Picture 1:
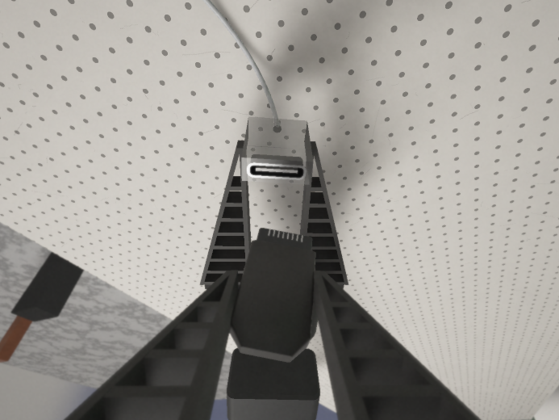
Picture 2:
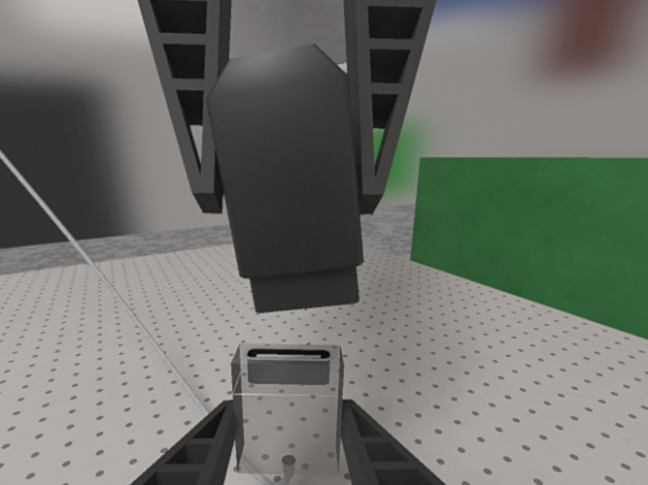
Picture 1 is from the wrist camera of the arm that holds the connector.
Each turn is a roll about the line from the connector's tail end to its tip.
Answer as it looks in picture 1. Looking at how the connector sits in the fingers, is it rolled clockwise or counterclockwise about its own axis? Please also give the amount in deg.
clockwise, 6.3°
